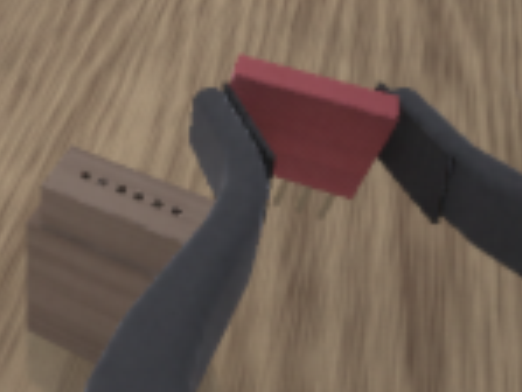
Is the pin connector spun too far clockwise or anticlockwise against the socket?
anticlockwise

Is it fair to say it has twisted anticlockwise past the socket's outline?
Yes

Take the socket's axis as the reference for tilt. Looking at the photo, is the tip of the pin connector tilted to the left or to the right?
To the left.

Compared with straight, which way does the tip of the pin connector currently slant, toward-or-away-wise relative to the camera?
Away from the camera

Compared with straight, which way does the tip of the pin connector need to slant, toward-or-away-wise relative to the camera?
Toward the camera

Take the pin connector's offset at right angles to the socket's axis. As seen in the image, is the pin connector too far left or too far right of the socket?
Too far right

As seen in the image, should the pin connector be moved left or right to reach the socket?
Left

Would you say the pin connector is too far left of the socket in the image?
No

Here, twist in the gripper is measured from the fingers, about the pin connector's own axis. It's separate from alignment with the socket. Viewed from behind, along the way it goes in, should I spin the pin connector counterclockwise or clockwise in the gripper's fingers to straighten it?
counterclockwise

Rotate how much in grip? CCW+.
+22°

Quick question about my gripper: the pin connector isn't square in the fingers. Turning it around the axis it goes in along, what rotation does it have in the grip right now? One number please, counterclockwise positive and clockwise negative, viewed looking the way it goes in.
-22°

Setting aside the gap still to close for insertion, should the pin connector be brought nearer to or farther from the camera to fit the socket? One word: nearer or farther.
farther

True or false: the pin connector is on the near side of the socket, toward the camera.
True

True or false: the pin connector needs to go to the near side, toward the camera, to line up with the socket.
False
